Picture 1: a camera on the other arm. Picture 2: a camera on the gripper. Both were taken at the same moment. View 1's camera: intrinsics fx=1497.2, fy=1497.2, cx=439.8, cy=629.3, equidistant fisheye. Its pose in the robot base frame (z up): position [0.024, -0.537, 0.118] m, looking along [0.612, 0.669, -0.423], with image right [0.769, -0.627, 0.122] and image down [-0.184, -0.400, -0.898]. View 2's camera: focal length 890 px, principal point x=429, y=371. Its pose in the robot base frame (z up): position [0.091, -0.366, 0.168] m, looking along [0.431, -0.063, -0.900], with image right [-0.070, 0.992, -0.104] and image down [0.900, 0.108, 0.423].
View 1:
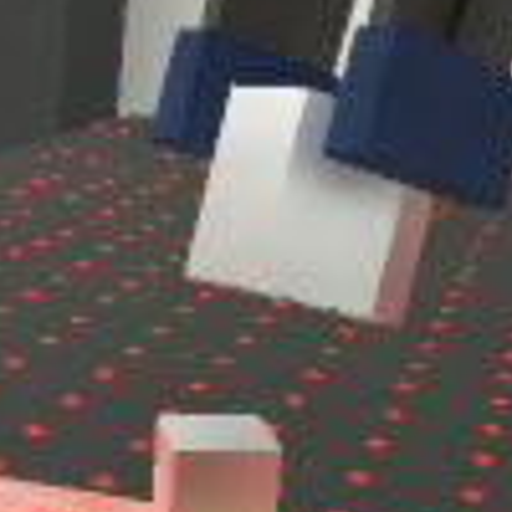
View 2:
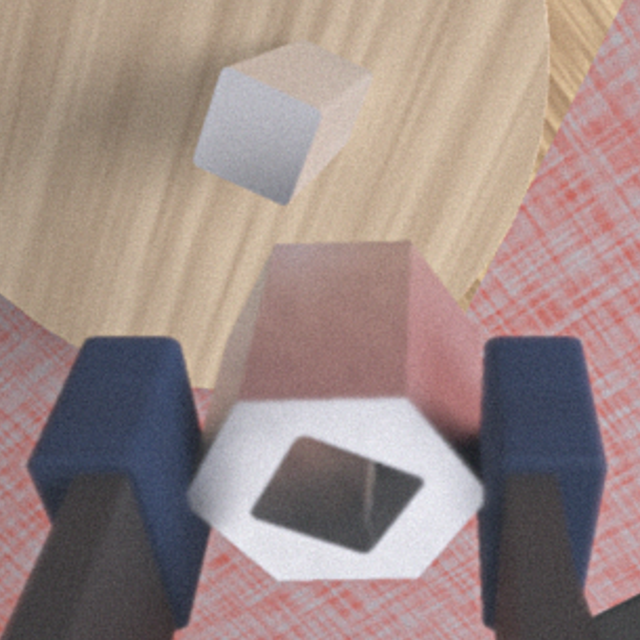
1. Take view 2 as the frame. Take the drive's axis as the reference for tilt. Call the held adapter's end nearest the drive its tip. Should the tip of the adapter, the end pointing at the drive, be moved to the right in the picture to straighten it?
Yes

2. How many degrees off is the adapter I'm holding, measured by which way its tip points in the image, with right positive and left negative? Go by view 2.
-6°

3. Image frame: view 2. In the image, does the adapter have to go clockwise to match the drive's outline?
No.

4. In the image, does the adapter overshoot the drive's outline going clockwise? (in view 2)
Yes.

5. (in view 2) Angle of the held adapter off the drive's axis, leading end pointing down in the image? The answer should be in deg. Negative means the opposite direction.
-16

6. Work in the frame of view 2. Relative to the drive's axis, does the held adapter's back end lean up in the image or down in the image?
Down

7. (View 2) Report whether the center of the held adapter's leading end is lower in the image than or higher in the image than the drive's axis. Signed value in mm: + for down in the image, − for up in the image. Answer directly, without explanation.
20

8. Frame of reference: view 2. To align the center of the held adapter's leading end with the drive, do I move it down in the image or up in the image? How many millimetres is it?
Up, 20 mm
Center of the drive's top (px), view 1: x=218, y=432
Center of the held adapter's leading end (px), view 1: x=293, y=302
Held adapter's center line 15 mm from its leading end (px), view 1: x=322, y=190
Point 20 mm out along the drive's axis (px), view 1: x=231, y=265
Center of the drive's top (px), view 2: x=256, y=138
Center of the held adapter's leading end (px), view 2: x=353, y=333
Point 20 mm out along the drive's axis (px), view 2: x=200, y=176
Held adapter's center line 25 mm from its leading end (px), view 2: x=336, y=496
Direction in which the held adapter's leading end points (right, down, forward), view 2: [0.00, -0.65, 0.76]
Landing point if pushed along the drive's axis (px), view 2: x=368, y=300
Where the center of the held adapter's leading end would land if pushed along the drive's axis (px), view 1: x=286, y=383
